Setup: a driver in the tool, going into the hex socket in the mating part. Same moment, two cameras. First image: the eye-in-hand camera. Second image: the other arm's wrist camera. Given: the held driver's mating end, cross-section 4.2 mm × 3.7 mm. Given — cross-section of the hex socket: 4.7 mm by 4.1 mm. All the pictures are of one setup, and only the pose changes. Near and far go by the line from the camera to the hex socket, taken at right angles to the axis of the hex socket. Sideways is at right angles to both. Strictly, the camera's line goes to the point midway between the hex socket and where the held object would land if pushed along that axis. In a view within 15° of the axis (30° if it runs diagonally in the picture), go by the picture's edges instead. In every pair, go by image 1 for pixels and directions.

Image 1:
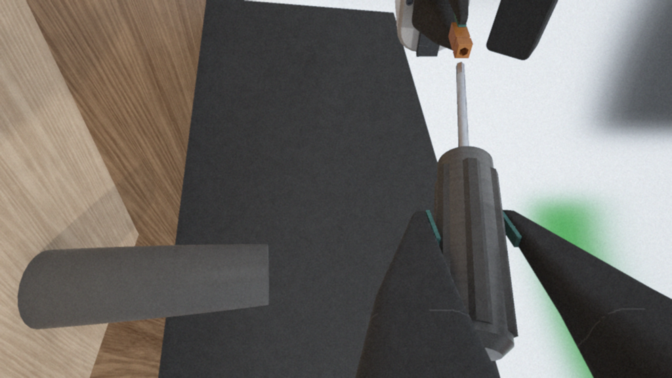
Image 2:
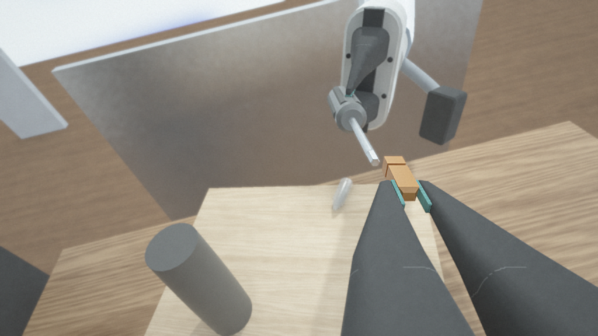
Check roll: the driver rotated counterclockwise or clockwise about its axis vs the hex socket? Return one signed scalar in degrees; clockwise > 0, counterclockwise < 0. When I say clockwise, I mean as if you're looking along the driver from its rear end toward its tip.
+5

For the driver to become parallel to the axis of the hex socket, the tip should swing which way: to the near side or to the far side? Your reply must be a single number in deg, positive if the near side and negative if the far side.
+4

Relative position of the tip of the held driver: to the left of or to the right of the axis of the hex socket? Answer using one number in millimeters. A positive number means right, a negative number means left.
-3.4

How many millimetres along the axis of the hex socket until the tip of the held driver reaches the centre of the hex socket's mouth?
0.6 mm

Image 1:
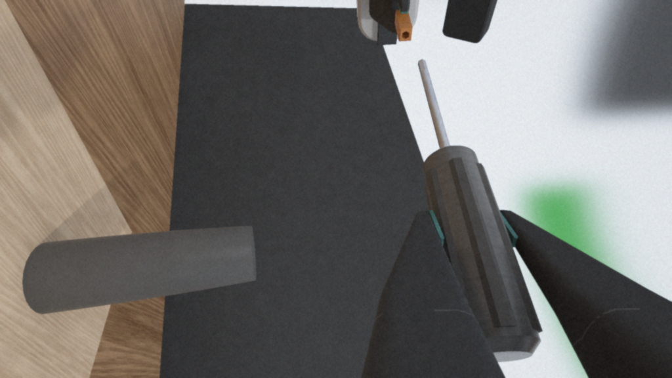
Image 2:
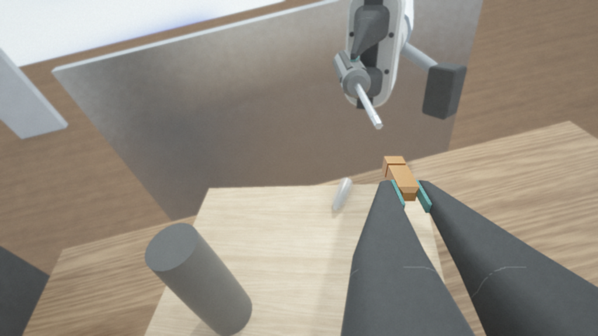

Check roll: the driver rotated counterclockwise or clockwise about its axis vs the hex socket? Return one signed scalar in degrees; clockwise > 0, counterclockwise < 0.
+2

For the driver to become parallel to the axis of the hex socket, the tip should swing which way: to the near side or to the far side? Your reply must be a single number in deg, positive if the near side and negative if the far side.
0

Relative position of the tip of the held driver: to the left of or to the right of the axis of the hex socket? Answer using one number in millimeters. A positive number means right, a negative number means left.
+4.3

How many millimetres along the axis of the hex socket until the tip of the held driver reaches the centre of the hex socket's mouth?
28.3 mm

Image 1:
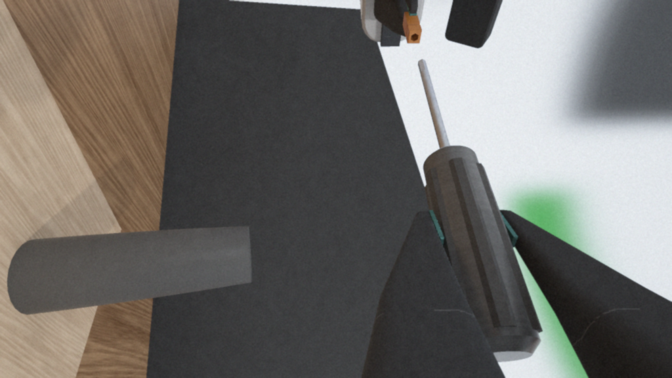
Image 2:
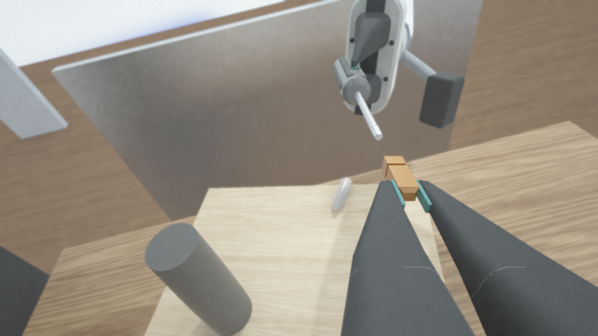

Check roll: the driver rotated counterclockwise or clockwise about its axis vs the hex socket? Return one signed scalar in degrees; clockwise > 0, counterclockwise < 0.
0

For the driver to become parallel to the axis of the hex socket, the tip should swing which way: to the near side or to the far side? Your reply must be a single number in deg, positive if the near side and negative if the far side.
0

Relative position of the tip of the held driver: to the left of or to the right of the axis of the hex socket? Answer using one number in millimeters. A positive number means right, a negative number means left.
0.0

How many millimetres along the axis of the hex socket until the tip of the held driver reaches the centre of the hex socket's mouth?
24.8 mm

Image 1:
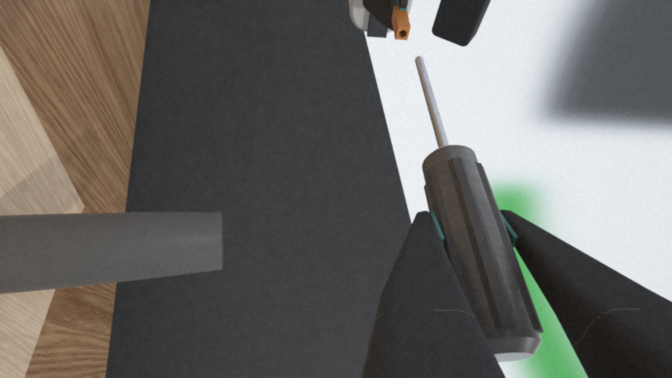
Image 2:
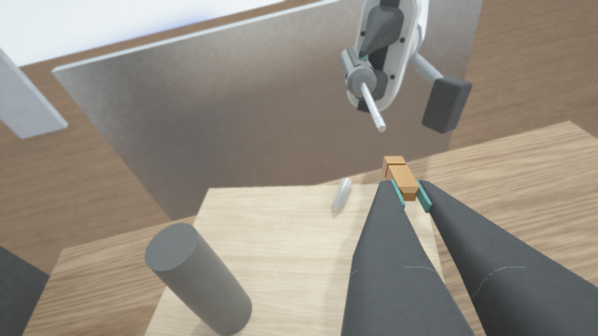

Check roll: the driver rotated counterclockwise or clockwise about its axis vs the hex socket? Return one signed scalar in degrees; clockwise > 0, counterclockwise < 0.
-5

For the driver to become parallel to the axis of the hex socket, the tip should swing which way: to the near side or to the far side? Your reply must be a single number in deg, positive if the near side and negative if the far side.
+1

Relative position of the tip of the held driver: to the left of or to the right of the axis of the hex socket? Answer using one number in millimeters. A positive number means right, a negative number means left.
+5.3

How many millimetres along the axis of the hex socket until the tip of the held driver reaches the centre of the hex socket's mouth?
23.2 mm

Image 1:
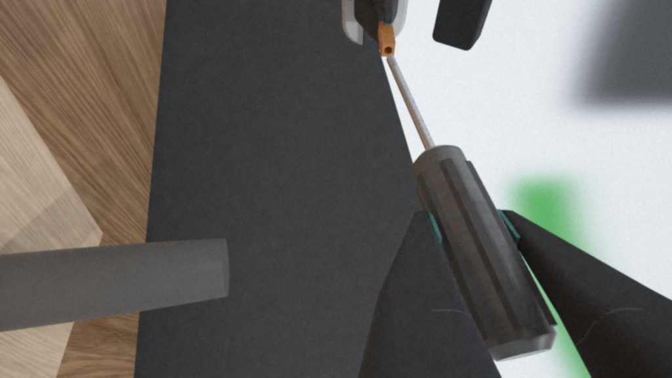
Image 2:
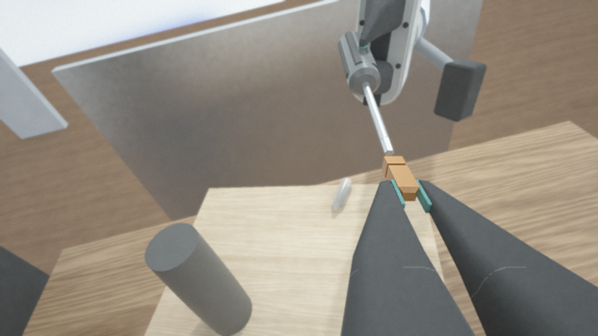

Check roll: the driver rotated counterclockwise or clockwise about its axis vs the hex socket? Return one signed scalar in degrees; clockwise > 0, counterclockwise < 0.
0

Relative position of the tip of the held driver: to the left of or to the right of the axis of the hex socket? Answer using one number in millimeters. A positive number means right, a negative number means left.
+0.3

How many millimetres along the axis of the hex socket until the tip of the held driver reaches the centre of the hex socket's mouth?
8.4 mm

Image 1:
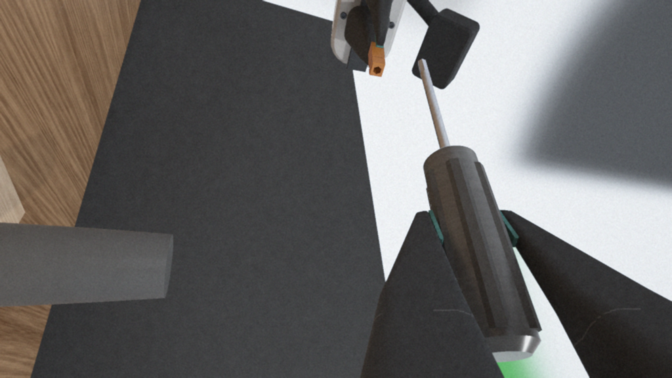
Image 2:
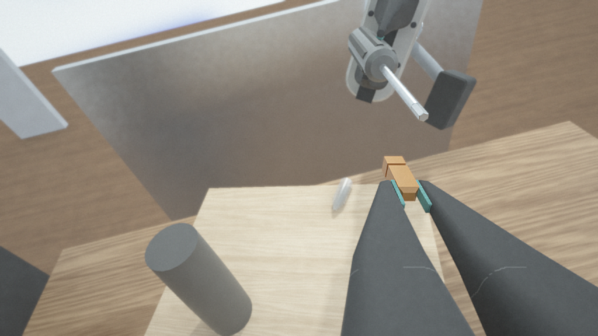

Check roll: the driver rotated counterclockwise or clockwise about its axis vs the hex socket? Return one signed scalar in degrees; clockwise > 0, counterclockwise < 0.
-18

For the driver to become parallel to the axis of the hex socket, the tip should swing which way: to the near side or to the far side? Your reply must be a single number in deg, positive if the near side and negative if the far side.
-2

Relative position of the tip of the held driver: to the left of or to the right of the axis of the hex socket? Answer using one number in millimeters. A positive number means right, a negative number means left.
+23.1

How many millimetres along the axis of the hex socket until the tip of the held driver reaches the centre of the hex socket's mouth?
2.3 mm
